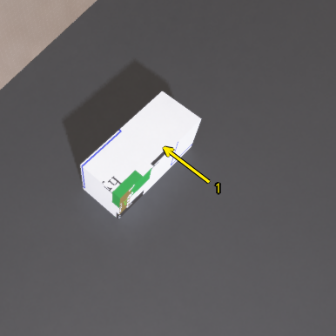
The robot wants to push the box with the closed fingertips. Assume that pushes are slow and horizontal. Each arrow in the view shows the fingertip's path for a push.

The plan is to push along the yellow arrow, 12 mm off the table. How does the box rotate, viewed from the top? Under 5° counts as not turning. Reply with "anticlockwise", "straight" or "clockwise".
anticlockwise
